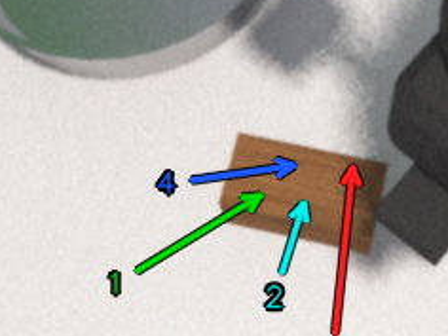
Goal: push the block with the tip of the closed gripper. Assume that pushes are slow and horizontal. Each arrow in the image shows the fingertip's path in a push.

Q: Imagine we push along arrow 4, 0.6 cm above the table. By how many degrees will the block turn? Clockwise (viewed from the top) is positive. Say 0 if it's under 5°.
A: 34
